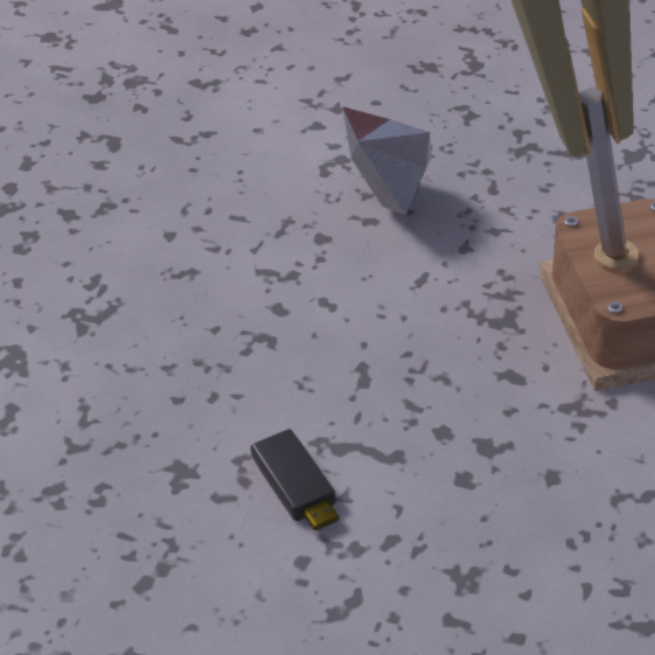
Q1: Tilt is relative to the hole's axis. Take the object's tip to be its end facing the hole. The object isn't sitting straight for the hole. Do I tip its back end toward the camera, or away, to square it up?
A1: Away
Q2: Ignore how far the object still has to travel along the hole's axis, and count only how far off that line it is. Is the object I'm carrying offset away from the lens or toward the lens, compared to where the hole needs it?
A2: It's offset toward the lens.
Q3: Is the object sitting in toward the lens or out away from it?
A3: in
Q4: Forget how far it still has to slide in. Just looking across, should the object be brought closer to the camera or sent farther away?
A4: farther away
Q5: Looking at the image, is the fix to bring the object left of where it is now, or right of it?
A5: The fix is to bring it right.
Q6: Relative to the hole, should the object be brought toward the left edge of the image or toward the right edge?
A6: It should be brought toward the right edge.
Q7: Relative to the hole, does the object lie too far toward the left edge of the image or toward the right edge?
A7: It lies too far toward the left edge.
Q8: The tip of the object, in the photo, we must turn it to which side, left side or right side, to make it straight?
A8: left
